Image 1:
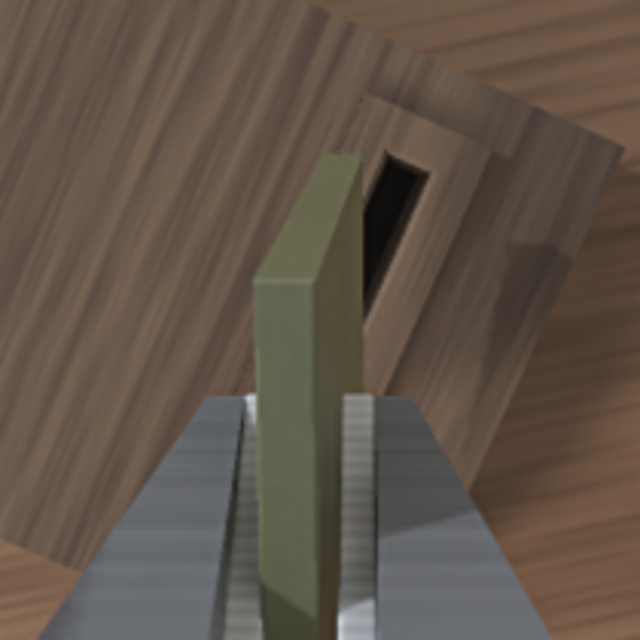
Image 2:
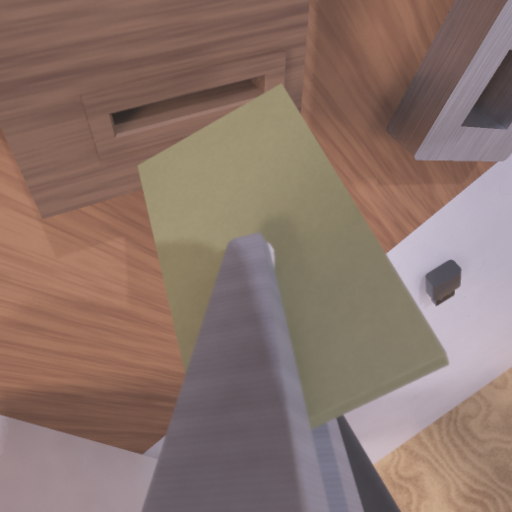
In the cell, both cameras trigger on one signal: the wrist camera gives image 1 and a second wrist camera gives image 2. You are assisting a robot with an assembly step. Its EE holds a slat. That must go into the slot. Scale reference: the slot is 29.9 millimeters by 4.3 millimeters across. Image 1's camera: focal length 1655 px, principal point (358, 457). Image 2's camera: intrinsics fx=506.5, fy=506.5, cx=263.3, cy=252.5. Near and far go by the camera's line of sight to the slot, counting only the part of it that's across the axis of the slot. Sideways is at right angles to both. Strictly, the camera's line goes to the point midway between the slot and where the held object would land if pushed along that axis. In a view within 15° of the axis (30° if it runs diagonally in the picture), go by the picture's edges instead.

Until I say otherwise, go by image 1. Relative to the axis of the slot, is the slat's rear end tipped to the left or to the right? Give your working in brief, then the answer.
Tip at (344, 321)
50 mm back along its center line: (294, 511)
If it were straight, that would be at (354, 394)
The difference has a component of 60.2 px to the left
At about 17.45 px/mm, that's 60.2 / 17.45 = 3.4 mm
Its rear end leans asin(3.4 / 50) = 4° that way, so its tip points to the right
Answer: Left

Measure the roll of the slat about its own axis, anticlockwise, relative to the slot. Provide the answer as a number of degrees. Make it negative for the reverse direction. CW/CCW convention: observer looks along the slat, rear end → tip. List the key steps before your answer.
Across its tip, its midline runs from (325, 321) to (363, 322)
Matched to the slot, that would run from (327, 314) to (361, 329)
So it's rolled about 24° anticlockwise
Answer: 24

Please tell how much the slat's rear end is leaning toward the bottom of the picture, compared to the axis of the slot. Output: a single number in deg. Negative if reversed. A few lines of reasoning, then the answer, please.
Tip at (344, 321)
50 mm back along its center line: (294, 511)
If it were straight, that would be at (354, 394)
The difference has a component of 118.9 px toward the bottom of the picture
At about 17.22 px/mm, that's 118.9 / 17.22 = 6.9 mm
Its rear end leans asin(6.9 / 50) = 8° that way, so its tip points toward the top of the picture
Answer: 8

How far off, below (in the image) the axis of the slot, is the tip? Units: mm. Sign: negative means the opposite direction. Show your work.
Tip at (344, 321), slot at (344, 314)
Gap along the axis ≈ 9.0 mm
Pushed straight in, it lands at (343, 313)
Its miss has a component of 0.5 px toward the top of the picture
Scale that way ≈ 10.88 px/mm
Offset = 0.5 / 10.88 = 0.0 mm
Answer: 0.0

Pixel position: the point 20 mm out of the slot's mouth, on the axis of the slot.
(347, 333)

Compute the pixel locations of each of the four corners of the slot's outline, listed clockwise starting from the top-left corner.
(388, 153), (431, 173), (300, 470), (258, 452)

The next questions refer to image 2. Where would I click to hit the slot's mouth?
(193, 105)

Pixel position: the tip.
(212, 131)

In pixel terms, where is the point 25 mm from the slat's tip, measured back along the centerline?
(252, 230)

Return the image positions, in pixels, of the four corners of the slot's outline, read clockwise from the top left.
(112, 115), (265, 76), (265, 96), (117, 135)

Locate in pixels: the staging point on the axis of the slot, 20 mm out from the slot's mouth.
(237, 168)

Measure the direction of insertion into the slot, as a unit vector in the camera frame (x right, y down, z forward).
[-0.44, -0.69, 0.58]

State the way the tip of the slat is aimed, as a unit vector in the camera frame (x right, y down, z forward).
[-0.30, -0.73, 0.62]

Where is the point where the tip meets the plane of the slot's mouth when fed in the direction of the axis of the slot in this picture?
(193, 104)

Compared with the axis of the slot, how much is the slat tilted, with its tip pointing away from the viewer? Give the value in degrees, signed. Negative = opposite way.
4

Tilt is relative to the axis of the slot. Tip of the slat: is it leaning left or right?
Right.

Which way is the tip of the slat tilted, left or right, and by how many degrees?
Right, 8 degrees
